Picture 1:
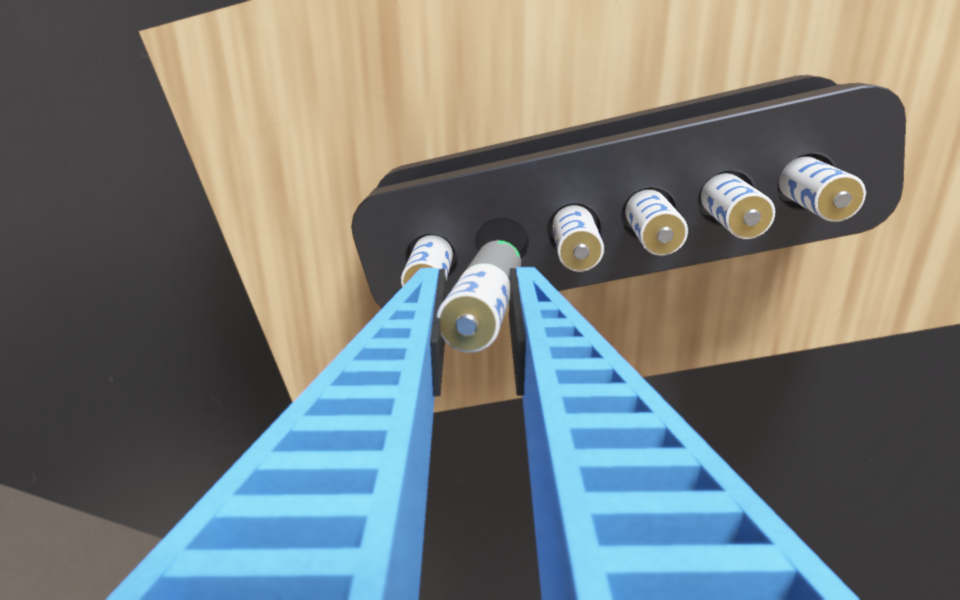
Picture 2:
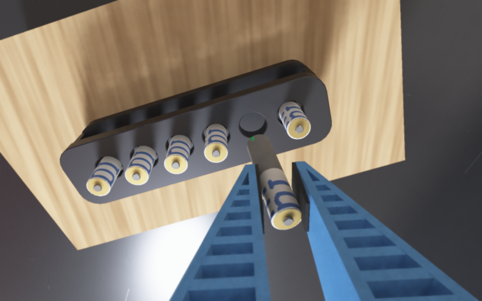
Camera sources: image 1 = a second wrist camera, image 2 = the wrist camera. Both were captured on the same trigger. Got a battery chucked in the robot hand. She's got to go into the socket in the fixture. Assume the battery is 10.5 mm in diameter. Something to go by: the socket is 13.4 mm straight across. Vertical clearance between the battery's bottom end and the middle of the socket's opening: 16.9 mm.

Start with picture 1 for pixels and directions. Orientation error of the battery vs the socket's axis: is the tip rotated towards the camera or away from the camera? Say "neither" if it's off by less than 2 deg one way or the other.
away
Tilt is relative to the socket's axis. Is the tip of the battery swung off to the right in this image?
Yes.
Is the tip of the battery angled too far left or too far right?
Too far right
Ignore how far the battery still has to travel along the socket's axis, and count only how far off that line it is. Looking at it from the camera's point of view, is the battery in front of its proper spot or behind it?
front
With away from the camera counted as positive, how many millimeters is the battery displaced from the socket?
-1.3 mm
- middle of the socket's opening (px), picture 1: (501, 244)
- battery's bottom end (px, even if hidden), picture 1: (498, 262)
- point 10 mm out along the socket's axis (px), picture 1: (500, 257)
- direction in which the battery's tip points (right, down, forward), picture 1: [0.15, -0.29, 0.95]
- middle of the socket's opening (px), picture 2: (253, 125)
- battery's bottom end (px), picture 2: (258, 144)
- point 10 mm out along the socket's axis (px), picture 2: (255, 134)
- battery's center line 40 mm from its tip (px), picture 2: (284, 210)
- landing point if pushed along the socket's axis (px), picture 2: (254, 128)
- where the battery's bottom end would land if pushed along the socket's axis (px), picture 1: (500, 239)
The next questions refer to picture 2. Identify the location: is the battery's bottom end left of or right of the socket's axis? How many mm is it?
right, 0.2 mm
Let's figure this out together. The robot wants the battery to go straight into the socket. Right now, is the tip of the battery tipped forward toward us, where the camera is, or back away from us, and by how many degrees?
Forward toward us, 8 degrees.
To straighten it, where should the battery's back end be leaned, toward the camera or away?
It should be leaned toward the camera.
